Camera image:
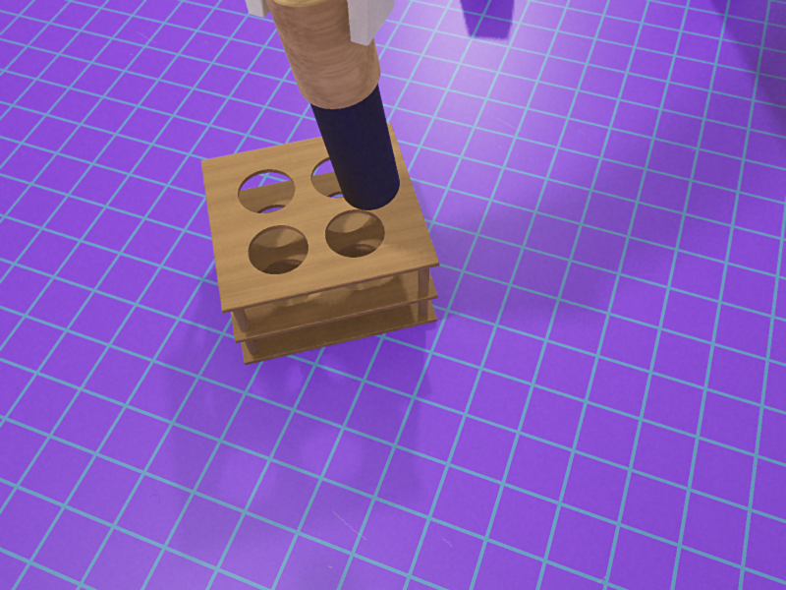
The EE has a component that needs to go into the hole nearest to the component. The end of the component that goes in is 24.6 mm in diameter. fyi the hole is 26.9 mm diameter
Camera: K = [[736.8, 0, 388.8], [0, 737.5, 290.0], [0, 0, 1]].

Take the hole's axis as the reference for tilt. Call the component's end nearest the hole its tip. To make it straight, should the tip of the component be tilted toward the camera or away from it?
The tip should be tilted 6° toward the camera.

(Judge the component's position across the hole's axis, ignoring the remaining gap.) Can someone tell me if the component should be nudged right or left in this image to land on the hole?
It should be nudged left.

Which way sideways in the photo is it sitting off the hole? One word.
right

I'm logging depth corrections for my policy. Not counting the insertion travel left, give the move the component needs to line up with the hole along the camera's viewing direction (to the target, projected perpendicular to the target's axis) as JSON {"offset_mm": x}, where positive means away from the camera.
{"offset_mm": -2.3}

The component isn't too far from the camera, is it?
Yes, it is.

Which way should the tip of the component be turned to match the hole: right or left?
Left

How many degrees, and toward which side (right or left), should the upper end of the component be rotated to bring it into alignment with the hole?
7° to the right

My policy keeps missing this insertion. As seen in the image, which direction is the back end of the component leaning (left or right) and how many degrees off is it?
Left, 7 degrees
